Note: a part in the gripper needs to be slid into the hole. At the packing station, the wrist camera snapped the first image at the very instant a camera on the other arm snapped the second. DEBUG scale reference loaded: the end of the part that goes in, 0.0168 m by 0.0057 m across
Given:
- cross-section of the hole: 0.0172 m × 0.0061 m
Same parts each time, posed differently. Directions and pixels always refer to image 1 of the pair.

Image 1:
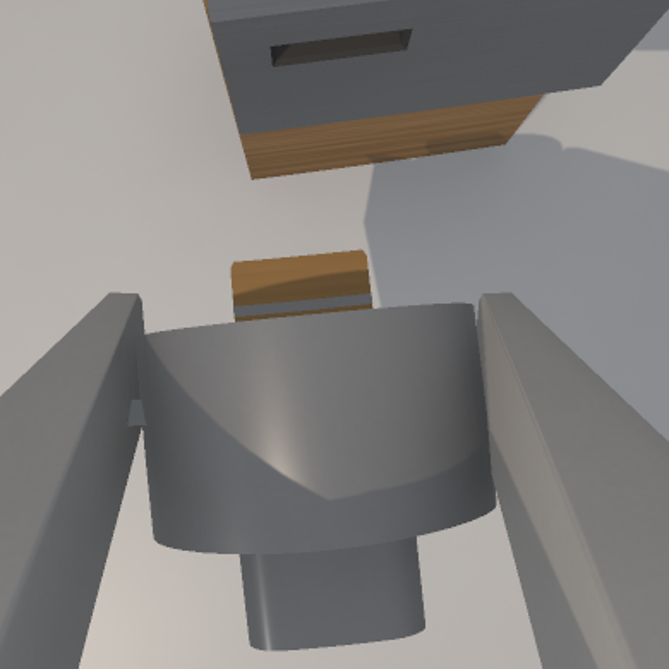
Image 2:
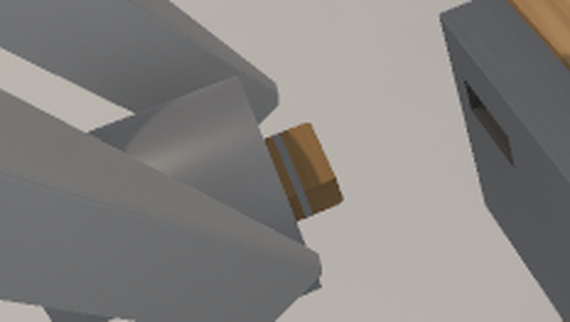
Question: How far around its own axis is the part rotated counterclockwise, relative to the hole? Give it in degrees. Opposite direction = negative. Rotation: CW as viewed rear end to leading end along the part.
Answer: 0
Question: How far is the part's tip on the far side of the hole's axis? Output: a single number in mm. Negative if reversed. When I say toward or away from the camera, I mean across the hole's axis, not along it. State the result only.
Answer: +1
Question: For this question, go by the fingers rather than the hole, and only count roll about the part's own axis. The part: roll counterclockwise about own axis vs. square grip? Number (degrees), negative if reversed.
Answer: 0
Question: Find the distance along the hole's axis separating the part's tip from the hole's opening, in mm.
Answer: 27 mm

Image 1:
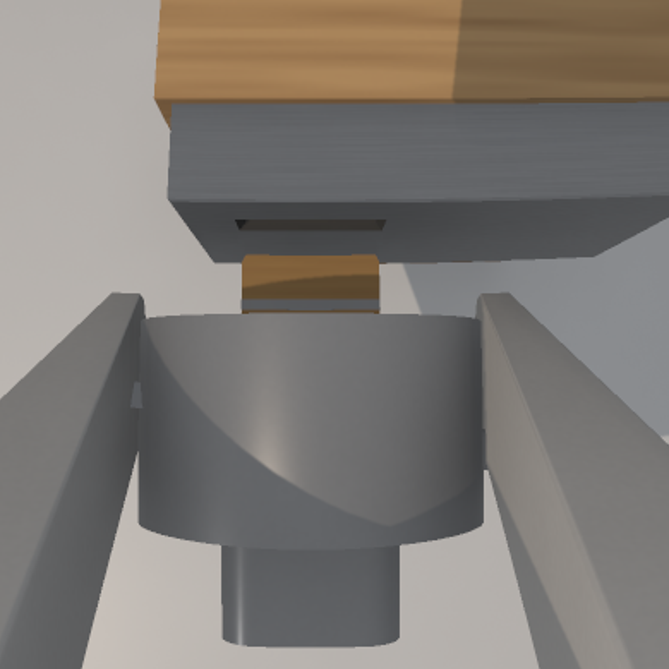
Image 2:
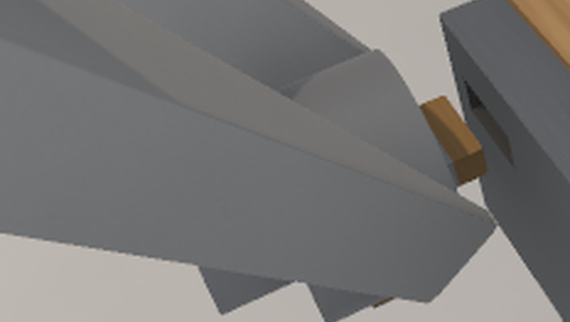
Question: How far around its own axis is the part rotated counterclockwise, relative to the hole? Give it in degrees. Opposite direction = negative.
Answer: 0
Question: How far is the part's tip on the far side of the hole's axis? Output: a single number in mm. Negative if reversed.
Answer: 0
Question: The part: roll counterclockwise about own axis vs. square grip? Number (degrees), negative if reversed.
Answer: 0
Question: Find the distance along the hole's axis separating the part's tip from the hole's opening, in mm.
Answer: 4 mm

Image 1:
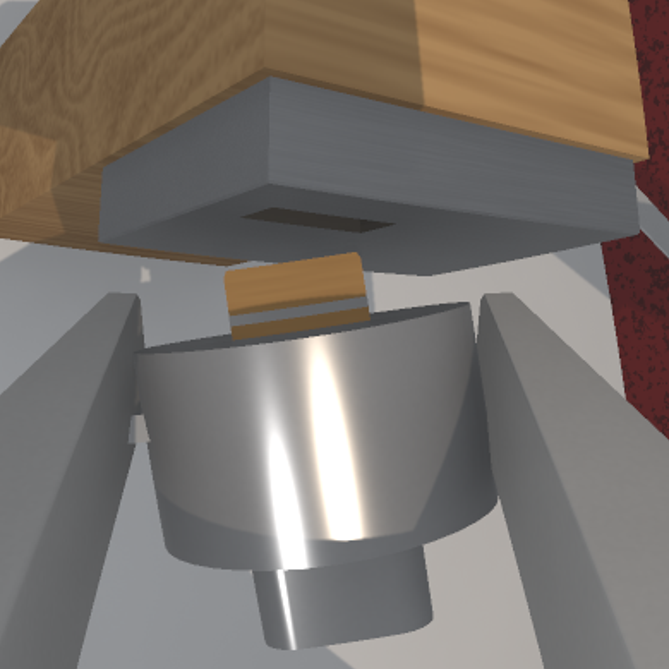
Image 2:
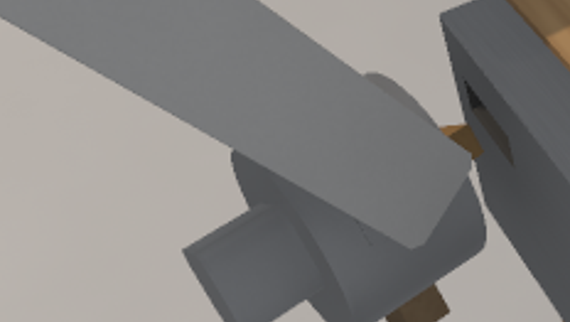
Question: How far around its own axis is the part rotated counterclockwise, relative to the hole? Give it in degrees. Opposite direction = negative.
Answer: +34
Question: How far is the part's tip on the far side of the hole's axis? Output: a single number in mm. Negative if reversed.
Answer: +1
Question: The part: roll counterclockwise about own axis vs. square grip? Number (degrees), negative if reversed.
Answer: -1
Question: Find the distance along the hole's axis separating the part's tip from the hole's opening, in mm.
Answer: 5 mm
